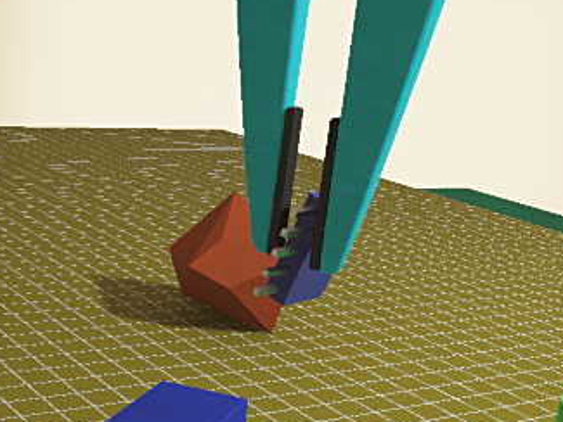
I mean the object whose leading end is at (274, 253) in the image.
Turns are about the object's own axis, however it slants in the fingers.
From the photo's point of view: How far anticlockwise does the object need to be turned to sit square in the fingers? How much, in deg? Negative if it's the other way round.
15.5
